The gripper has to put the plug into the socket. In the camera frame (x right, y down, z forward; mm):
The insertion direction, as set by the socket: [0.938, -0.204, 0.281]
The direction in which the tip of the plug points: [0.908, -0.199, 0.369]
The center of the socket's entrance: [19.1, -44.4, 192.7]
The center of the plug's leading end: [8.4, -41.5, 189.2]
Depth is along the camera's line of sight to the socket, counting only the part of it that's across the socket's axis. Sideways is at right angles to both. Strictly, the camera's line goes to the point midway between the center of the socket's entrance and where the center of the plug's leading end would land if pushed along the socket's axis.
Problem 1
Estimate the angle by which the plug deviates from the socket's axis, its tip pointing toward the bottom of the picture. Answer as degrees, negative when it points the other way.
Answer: 1
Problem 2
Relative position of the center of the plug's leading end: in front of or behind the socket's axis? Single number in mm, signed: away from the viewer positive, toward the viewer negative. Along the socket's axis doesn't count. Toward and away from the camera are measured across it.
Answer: -0.3
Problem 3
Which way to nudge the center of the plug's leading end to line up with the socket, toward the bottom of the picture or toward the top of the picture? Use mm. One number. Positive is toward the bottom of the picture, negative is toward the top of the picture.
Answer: -0.5
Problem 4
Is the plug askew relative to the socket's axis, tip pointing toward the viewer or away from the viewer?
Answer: away
